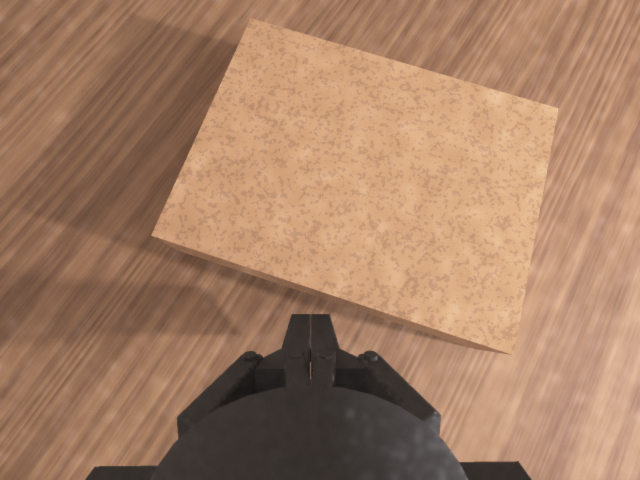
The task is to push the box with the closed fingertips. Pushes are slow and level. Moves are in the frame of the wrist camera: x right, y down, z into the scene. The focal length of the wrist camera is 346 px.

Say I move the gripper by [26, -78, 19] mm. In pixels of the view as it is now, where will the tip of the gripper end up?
[361, 173]

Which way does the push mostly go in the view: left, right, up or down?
up

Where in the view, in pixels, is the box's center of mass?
[362, 182]

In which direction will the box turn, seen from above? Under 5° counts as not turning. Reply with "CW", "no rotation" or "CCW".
no rotation

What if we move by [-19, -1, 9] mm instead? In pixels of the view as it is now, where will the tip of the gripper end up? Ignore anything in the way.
[271, 328]
